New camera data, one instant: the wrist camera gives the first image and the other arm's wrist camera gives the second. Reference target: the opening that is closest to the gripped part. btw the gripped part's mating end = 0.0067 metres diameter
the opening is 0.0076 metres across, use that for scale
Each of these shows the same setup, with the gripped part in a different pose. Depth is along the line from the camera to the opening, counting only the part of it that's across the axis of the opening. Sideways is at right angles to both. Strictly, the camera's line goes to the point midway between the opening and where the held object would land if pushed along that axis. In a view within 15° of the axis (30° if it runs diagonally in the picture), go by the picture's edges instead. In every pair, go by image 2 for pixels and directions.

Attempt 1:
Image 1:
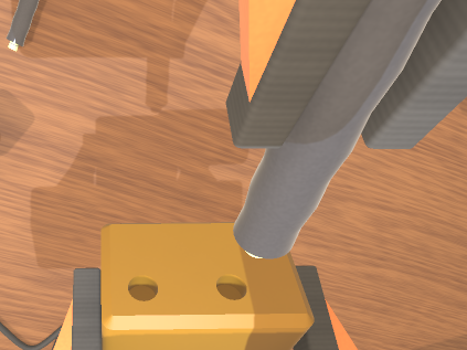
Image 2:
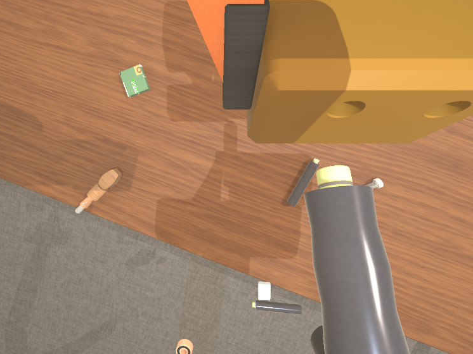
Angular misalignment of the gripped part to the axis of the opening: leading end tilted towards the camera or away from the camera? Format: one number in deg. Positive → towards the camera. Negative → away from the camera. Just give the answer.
-2.0
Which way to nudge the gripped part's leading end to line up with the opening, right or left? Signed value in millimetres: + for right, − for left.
+4.3
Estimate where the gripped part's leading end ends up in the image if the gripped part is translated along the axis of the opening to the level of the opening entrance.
(325, 115)
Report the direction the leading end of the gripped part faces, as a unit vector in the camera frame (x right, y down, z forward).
[-0.02, -0.95, 0.32]

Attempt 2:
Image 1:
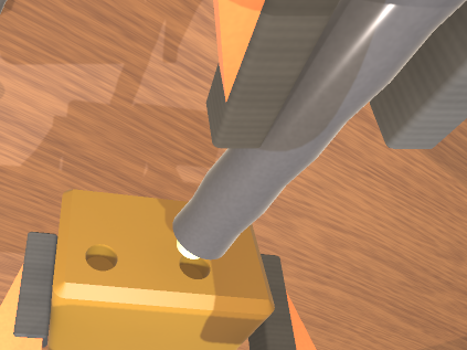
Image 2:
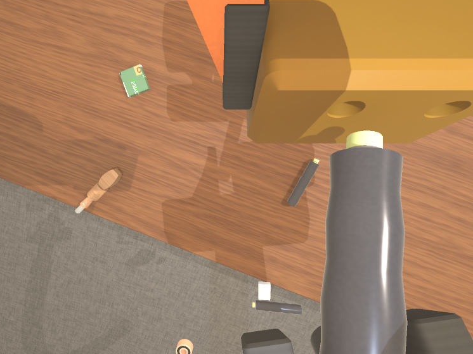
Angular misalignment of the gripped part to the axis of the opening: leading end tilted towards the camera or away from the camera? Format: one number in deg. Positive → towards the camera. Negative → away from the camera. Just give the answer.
-5.7
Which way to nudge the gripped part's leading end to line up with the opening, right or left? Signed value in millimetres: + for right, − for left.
-2.5
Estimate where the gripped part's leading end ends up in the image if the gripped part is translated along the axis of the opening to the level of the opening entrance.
(359, 110)
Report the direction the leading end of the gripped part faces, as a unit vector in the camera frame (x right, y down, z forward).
[0.18, -0.95, 0.27]

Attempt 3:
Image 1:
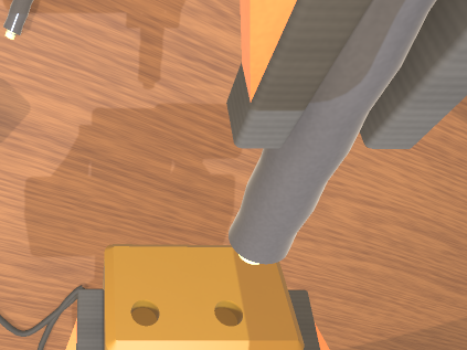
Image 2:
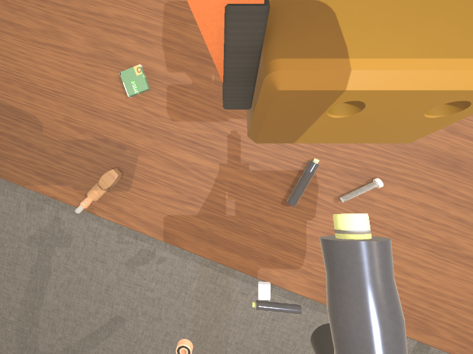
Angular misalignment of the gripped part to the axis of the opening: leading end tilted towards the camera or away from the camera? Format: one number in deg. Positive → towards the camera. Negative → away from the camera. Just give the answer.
+3.5
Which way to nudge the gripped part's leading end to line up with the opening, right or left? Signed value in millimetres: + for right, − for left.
+2.2
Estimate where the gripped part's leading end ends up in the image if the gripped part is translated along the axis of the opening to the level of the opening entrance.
(335, 119)
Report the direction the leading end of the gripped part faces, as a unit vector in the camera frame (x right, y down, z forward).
[-0.02, -0.98, 0.21]

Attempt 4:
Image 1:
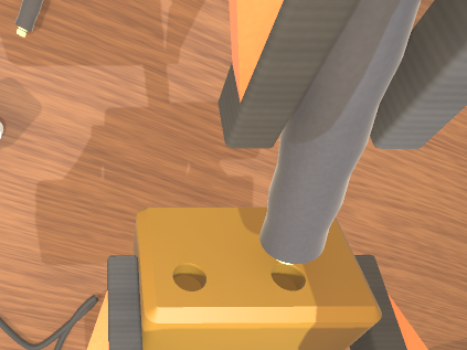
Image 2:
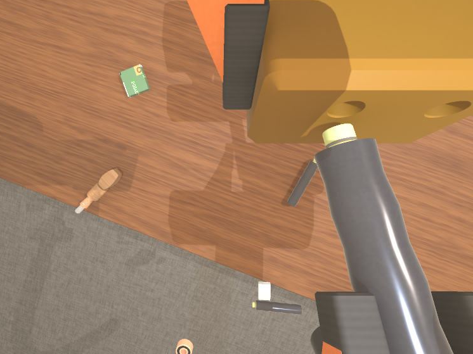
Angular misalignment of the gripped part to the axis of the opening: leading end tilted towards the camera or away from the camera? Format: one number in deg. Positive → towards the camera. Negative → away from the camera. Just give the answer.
+5.4
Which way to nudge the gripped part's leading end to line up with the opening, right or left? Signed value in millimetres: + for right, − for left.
+2.4
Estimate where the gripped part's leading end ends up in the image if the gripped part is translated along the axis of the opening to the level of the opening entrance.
(335, 119)
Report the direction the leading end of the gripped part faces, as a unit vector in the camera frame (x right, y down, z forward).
[-0.17, -0.95, 0.26]

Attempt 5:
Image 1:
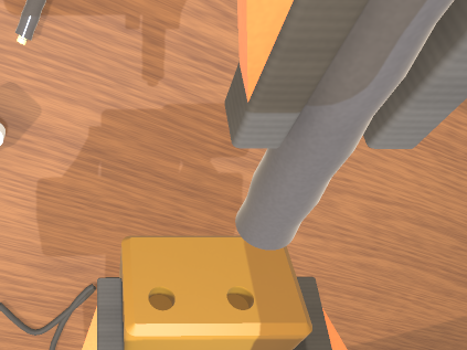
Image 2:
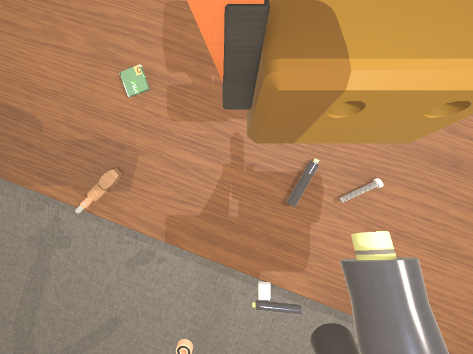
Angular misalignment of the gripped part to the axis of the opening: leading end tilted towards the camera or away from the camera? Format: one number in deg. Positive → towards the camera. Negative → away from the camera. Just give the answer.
-2.4
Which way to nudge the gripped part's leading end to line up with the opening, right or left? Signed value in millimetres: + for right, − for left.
-0.6
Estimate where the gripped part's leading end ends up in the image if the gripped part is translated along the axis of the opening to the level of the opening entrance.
(350, 115)
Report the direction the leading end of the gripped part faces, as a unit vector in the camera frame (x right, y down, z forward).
[-0.05, -0.94, 0.34]
